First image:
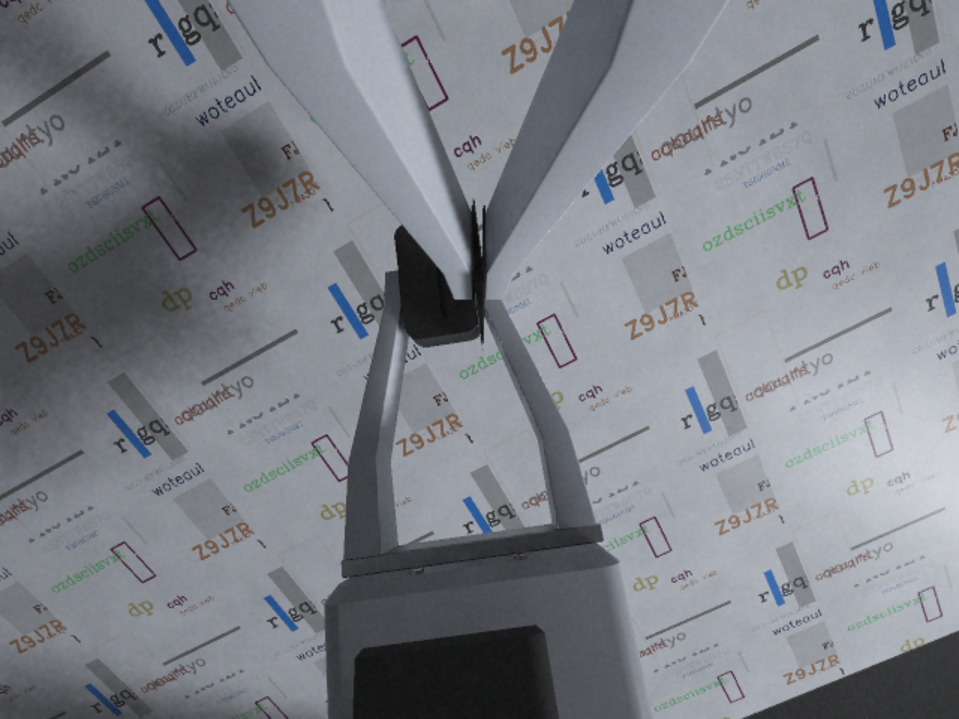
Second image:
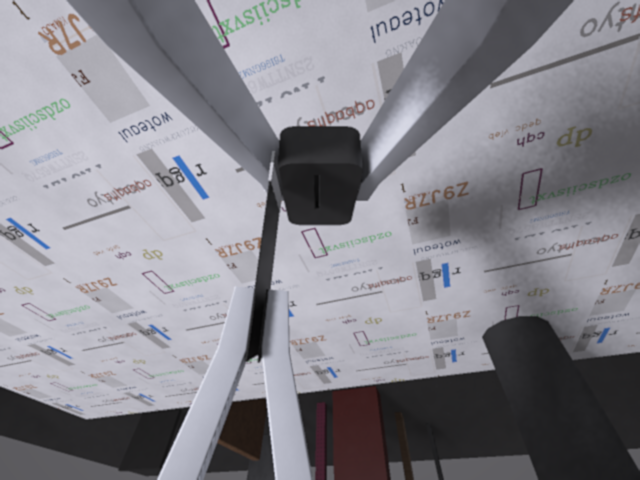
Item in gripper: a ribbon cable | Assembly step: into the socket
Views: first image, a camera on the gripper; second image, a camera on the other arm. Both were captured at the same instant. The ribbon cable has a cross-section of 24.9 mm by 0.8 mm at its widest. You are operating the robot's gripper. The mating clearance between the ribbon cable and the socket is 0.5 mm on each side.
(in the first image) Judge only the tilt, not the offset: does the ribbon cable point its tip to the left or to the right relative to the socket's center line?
left
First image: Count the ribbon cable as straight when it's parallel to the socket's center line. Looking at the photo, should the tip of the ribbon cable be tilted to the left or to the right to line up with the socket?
To the right.
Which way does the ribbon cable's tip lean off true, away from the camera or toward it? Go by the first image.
Toward
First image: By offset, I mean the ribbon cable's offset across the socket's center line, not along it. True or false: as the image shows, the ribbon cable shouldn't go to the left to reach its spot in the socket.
False
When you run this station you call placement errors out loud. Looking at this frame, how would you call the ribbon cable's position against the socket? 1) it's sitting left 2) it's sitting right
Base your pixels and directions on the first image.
2
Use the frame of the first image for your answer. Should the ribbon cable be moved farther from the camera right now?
Yes
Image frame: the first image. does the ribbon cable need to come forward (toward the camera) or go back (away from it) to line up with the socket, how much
back, 19.0 mm
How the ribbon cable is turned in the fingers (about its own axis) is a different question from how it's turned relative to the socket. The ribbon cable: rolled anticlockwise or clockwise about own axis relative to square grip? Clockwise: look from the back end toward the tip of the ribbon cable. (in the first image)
anticlockwise
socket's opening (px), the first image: (440, 287)
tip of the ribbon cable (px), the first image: (478, 321)
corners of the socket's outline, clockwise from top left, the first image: (434, 257), (438, 257), (447, 317), (442, 318)
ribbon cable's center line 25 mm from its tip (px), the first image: (478, 294)
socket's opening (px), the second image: (317, 194)
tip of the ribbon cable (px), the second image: (278, 171)
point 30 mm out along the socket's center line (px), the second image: (316, 266)
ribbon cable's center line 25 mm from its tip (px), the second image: (269, 241)
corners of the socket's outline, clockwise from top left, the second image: (314, 175), (319, 175), (319, 209), (315, 209)
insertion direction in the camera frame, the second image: [0.00, -0.93, 0.37]
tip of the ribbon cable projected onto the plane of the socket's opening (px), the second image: (278, 168)
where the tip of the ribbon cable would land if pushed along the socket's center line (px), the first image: (479, 322)
